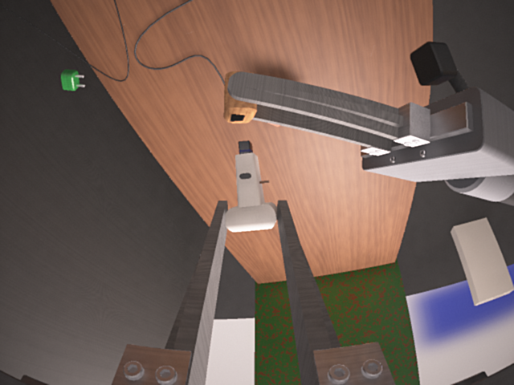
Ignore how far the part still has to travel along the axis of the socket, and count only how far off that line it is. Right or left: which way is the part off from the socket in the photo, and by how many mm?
Right, 4.6 mm
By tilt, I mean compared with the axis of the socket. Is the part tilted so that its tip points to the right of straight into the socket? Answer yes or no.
no
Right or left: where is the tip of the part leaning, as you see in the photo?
left
